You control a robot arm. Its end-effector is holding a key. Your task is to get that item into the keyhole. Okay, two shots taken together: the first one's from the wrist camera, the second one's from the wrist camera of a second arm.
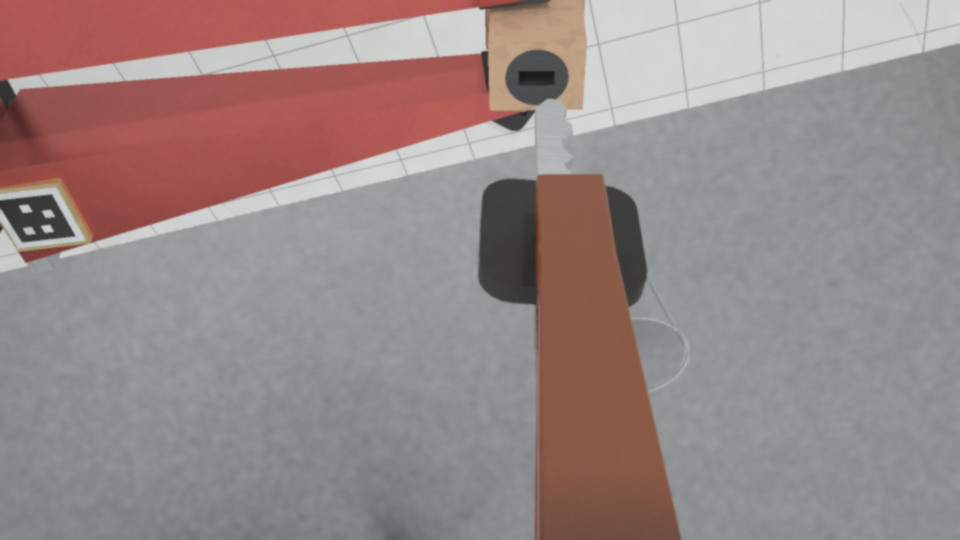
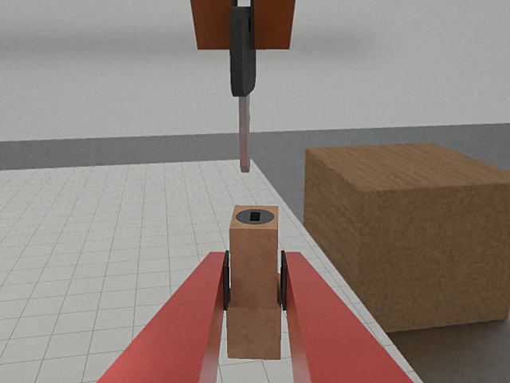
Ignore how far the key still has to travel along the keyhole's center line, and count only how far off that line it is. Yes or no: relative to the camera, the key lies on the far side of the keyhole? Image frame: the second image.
Yes
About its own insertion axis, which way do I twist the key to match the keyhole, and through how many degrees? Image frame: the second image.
Counterclockwise, through 6 degrees.
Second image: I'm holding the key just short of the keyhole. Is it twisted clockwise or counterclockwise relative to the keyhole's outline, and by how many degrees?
Clockwise, 6 degrees.
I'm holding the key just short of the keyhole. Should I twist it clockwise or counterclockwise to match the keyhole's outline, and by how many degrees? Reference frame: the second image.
Counterclockwise, 6 degrees.
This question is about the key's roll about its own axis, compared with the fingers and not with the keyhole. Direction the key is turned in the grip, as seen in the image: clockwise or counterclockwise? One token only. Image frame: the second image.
clockwise
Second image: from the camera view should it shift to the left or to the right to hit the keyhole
to the right
